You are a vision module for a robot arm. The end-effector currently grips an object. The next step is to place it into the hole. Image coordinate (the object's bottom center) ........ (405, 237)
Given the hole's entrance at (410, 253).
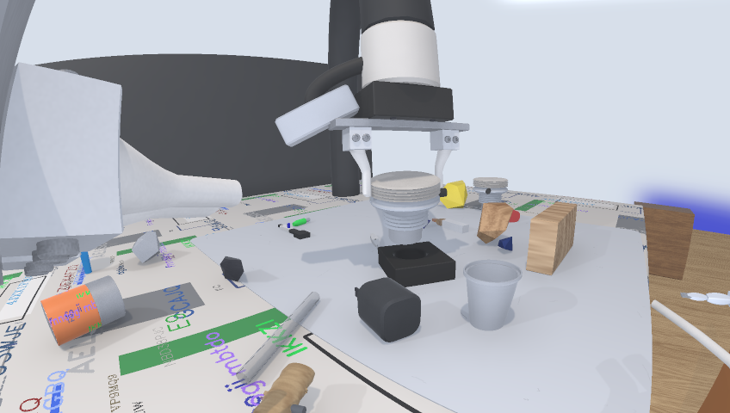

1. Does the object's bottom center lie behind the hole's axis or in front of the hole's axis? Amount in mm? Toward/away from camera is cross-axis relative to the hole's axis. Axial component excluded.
Unclear from this view: probably between 6 mm in front and 5 mm behind. I'd look again from closer, or from another side.
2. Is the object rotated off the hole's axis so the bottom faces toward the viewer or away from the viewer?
Away
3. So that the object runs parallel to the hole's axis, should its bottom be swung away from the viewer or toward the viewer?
Toward
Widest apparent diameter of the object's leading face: 31 px
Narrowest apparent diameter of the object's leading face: 13 px
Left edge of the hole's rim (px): (394, 253)
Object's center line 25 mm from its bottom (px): (405, 210)
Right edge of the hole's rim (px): (426, 253)
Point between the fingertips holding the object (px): (405, 194)
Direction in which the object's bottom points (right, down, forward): [0.06, 0.94, 0.33]
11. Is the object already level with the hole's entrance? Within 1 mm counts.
No
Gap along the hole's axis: 14 mm
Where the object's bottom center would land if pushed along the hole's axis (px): (405, 252)
